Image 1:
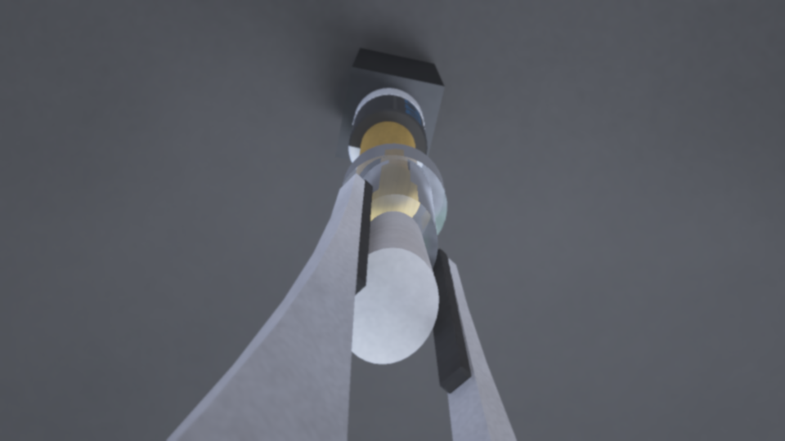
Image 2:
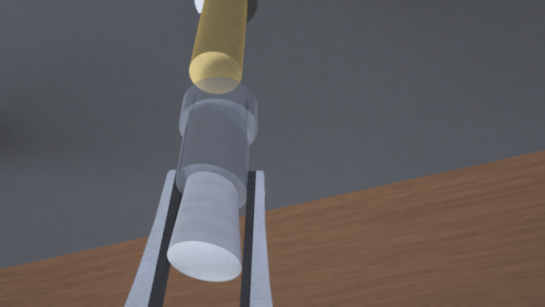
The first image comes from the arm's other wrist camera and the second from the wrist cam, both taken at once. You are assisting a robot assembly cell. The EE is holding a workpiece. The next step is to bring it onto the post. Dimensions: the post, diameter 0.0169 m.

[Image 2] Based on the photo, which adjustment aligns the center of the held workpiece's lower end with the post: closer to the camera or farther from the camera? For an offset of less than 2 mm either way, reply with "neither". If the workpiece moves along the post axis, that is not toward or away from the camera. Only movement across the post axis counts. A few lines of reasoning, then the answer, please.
Image 2: leading end at [220, 106], post at [215, 73]
Image 1: leading end at [393, 192], post at [386, 196]
Let g be the gap along the axis, d the offset away from image 2's camera, and s the offset to the right in image 2
s ≈ 2.9 mm
In image 2 it looks 9.6 mm out along the axis: 0.61 g + 0.79 d - 0.01 s = 9.6
In image 1 it looks -0.8 mm out along the axis: 0.33 g - 0.56 d - 0.76 s = -0.8
Solving: g = 10.8 mm, d = 3.9 mm
Answer: closer

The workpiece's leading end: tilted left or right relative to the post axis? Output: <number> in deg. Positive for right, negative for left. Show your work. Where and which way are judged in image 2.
Leading end at [220, 106]
50 mm back along its center line: [206, 246]
If it were straight, that would be at [203, 247]
The difference has a component of 3.6 px right
At about 4.28 px/mm, that's 3.6 / 4.28 = 0.8 mm
Its back end leans asin(0.8 / 50) = 1° that way, so its leading end points left
Answer: -1

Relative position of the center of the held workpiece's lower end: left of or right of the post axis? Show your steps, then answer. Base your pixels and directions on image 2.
Leading end at [220, 106], post at [215, 73]
Gap along the axis ≈ 10.8 mm
Pushed straight on, it lands at [223, 84]
Its miss has a component of 8.9 px right
Scale that way ≈ 3.1 px/mm
Offset = 8.9 / 3.1 = 2.9 mm
Answer: right

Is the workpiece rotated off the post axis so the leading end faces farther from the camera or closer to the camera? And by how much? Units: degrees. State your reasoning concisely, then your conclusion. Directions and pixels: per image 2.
Leading end at [220, 106]
50 mm back along its center line: [206, 246]
If it were straight, that would be at [203, 247]
The difference has a component of 0.9 px closer to the camera
At about 2.22 px/mm, that's 0.9 / 2.22 = 0.4 mm
Its back end leans asin(0.4 / 50) = 0° that way
Answer: 0°
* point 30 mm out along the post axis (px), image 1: [385, 245]
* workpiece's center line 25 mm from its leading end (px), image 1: [391, 234]
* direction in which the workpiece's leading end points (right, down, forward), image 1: [0.02, -0.35, 0.94]
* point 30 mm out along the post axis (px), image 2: [205, 140]
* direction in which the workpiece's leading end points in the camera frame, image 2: [-0.01, -0.73, 0.69]
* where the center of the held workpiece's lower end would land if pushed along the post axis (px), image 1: [393, 178]

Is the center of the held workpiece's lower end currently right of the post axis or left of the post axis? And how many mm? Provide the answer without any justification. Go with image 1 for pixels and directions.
1.5 mm right

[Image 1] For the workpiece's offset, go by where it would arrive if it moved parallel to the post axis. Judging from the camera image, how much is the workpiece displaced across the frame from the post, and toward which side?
1.5 mm toward the right
